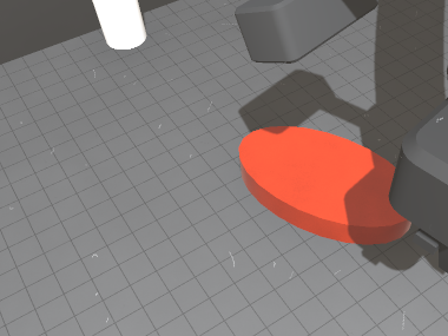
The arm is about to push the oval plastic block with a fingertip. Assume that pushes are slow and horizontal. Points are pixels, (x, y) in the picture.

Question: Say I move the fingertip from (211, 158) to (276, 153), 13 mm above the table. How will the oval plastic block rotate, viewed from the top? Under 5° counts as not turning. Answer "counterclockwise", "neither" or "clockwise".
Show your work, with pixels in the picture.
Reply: In the picture, it goes mostly right.
The center of mass is at (323, 182). Projected to the push's height, it's at (323, 177).
The push's line passes above the center of mass.
Pushing right, above the center of mass, turns it clockwise.
Answer: clockwise
